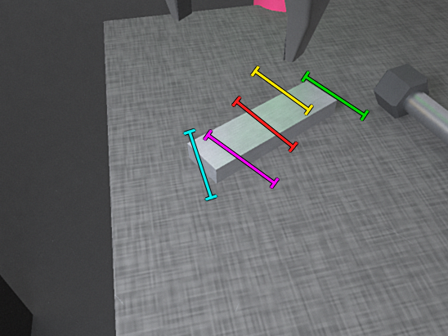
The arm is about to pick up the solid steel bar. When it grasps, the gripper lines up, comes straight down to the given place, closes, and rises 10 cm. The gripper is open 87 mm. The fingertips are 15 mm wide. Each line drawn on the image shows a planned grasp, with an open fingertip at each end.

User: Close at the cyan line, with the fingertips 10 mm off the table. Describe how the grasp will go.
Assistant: It slips out as the fingers close.
